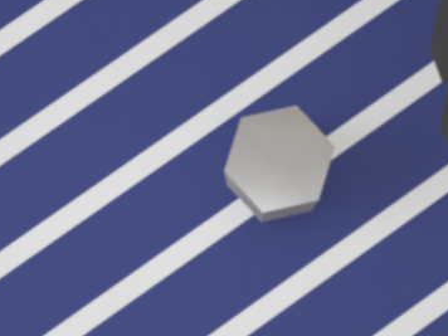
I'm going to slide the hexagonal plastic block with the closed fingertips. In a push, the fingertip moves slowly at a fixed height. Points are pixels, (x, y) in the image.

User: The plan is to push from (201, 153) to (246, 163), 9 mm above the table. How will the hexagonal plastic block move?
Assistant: It slides along with almost no turn.
